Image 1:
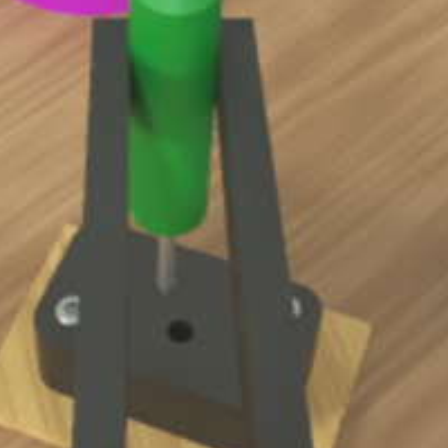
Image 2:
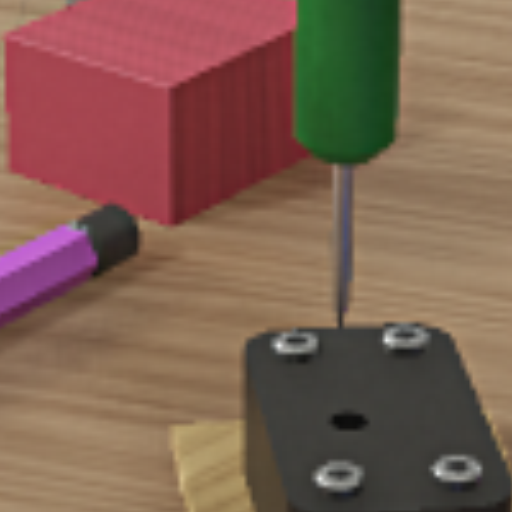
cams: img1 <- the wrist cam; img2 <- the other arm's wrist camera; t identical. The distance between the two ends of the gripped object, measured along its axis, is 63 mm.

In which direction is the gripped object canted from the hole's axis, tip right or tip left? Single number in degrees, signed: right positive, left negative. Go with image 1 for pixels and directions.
0
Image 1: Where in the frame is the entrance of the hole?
[180, 331]
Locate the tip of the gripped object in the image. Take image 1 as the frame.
[165, 294]
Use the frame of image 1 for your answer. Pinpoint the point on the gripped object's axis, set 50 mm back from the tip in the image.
[173, 50]
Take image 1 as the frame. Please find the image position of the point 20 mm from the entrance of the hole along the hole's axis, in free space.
[184, 252]
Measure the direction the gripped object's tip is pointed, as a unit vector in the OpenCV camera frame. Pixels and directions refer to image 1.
[0.00, 0.66, 0.75]
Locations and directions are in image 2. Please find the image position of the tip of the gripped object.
[339, 327]
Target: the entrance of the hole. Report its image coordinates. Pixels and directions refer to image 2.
[349, 421]
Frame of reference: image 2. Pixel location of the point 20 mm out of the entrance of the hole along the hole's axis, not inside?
[354, 243]
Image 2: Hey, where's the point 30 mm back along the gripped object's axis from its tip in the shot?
[348, 47]
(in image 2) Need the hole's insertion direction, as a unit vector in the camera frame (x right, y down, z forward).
[-0.02, 0.87, 0.50]
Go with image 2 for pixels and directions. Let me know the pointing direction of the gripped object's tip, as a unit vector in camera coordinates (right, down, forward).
[-0.02, 0.87, 0.50]
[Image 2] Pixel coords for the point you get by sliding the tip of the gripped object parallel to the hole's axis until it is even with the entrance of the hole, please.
[337, 411]
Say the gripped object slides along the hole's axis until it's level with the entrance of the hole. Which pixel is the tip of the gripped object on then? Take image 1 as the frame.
[164, 331]
